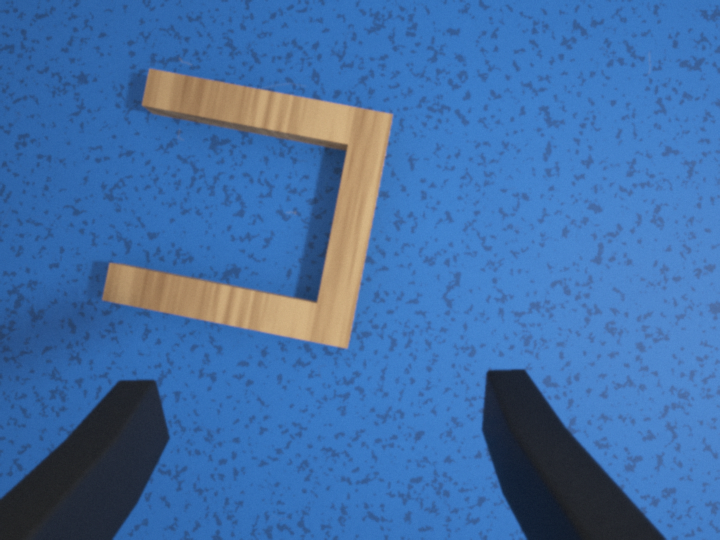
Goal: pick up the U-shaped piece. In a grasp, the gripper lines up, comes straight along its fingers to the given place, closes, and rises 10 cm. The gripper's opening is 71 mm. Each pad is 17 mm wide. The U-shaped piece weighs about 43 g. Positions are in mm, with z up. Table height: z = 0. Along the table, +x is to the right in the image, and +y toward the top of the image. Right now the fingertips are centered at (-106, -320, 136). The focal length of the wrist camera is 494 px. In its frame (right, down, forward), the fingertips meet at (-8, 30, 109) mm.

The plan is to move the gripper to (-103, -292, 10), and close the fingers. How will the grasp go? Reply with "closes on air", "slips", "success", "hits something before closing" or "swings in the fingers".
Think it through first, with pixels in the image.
Open fingertips: (278, 282) and (426, 278)
Their height above the table: 10 mm
Way in: a finger hits the U-shaped piece at (276, 304).
Answer: hits something before closing
